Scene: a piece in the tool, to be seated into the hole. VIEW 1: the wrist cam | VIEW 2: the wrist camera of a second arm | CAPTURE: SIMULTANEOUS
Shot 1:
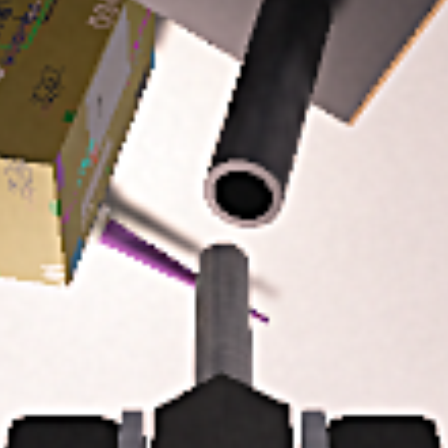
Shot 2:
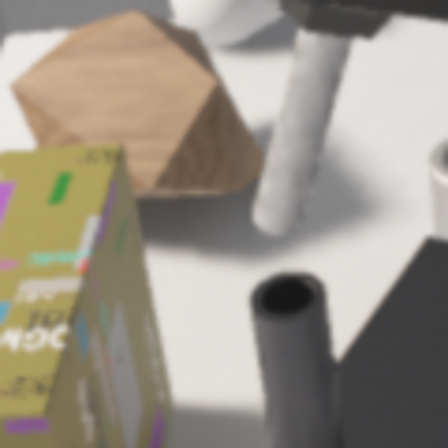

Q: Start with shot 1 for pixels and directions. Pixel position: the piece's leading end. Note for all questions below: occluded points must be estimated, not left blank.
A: (223, 262)
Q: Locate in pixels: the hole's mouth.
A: (242, 195)
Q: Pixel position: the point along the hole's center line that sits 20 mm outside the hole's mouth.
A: (210, 306)
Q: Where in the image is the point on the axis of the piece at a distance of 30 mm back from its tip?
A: (223, 393)
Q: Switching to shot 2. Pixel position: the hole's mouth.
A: (287, 295)
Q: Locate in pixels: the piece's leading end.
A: (277, 221)
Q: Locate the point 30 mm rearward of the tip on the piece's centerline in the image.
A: (322, 51)
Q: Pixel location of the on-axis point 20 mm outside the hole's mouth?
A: (271, 172)
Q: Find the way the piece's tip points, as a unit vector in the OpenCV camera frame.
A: [-0.28, 0.74, 0.61]
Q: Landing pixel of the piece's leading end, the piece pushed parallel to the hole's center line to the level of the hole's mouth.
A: (287, 295)
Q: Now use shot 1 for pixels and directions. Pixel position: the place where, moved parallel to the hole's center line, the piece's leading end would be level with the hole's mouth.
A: (242, 196)
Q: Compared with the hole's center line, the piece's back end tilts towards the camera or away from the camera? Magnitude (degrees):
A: towards, 19 deg
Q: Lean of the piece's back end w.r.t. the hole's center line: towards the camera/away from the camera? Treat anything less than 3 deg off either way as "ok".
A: towards
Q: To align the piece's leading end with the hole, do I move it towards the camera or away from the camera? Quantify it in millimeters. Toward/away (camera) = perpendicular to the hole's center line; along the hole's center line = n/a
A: towards, 0.1 mm
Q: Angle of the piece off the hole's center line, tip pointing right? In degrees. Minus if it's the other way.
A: -7
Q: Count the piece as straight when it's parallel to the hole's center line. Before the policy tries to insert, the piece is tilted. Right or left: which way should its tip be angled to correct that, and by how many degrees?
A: Right, 7 degrees
